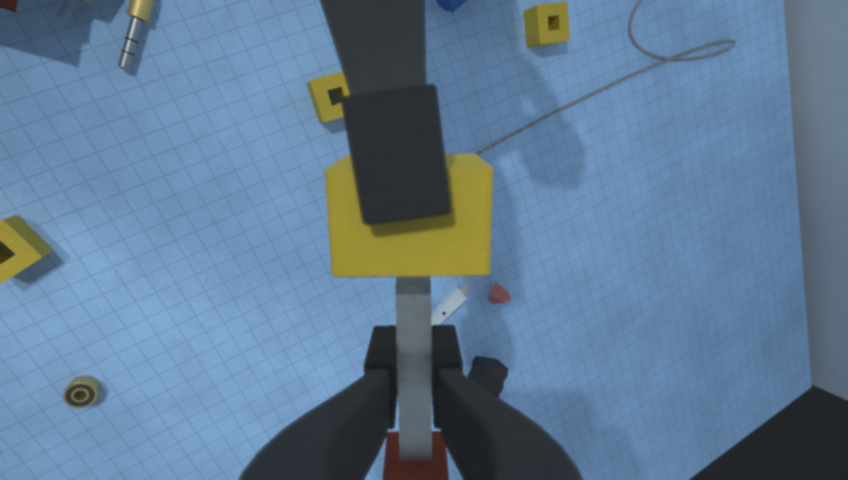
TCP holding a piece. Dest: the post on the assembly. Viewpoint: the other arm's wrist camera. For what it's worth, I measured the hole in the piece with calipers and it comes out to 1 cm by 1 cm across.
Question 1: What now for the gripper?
Move the piece 2.8 mm to the far side. Then push it straight on.
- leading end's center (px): (411, 253)
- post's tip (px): (413, 279)
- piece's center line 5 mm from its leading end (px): (411, 228)
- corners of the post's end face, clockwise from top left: (396, 274), (430, 273), (431, 285), (395, 286)
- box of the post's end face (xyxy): [395, 273, 431, 286]
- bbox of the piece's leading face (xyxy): [329, 235, 491, 278]
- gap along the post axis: 6.5 mm
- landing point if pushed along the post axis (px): (412, 284)
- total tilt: 0.1°
